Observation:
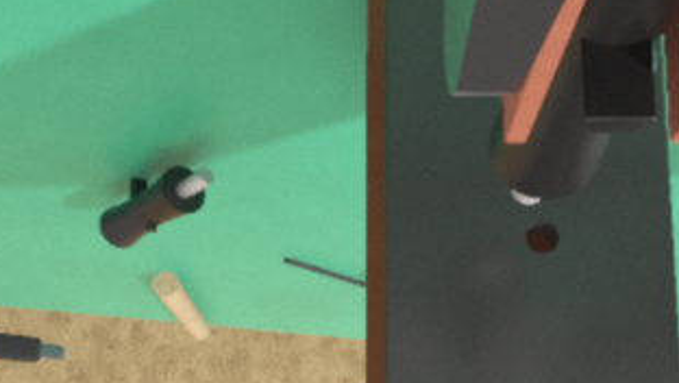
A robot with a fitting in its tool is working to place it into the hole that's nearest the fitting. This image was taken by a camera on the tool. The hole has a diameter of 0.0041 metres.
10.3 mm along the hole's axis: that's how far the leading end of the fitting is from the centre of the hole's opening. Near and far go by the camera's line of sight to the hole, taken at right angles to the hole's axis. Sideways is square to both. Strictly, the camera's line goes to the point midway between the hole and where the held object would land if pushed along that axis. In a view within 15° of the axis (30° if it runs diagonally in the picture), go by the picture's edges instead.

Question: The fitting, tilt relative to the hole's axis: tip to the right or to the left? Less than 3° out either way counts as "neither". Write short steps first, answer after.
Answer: Tip at [527, 188]
30 mm back along its center line: [603, 7]
If it were straight, that would be at [611, 7]
The difference has a component of 7.3 px to the left
At about 14.83 px/mm, that's 7.3 / 14.83 = 0.5 mm
Its tail end leans asin(0.5 / 30) = 1° that way, so its tip points to the right
Answer: neither
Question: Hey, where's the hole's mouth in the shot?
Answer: [542, 237]
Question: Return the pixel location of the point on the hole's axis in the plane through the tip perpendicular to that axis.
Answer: [562, 204]
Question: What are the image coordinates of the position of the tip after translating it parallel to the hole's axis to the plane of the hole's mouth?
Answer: [511, 223]
